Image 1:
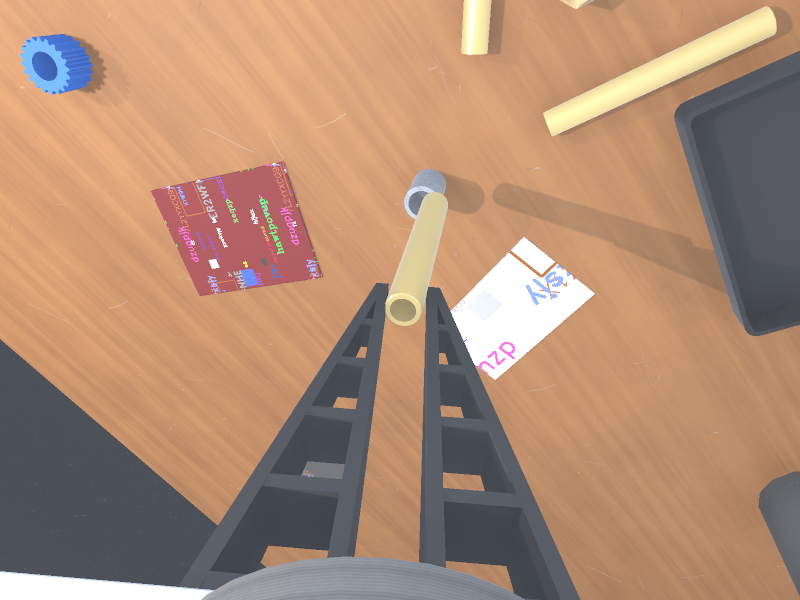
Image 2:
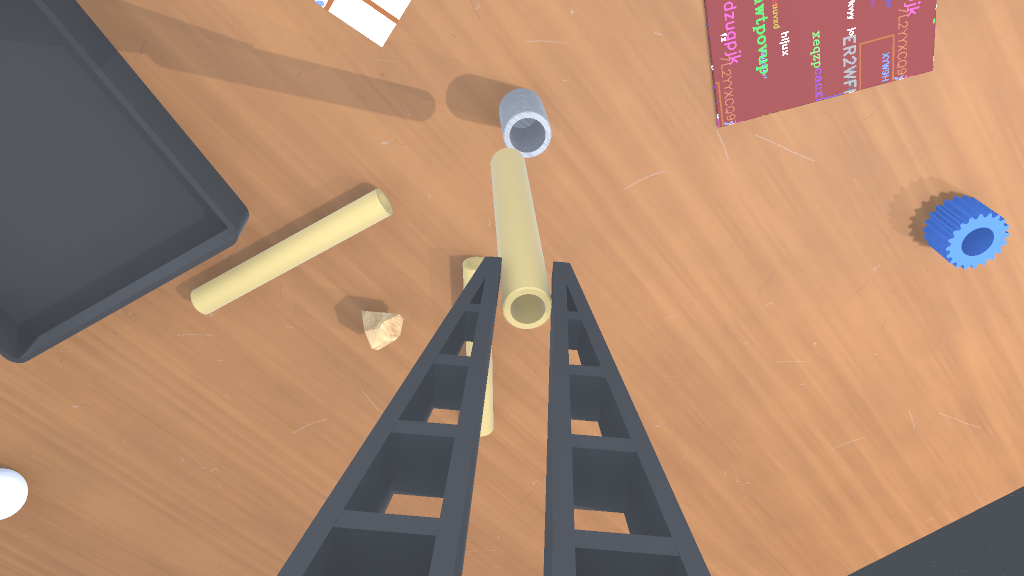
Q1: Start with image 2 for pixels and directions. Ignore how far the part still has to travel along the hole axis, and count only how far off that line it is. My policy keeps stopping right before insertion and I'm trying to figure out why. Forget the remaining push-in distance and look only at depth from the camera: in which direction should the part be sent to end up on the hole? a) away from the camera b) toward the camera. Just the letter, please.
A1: b
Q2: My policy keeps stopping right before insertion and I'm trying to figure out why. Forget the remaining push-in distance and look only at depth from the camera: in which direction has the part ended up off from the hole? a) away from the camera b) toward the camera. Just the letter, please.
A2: a
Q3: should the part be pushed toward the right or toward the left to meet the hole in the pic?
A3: toward the right
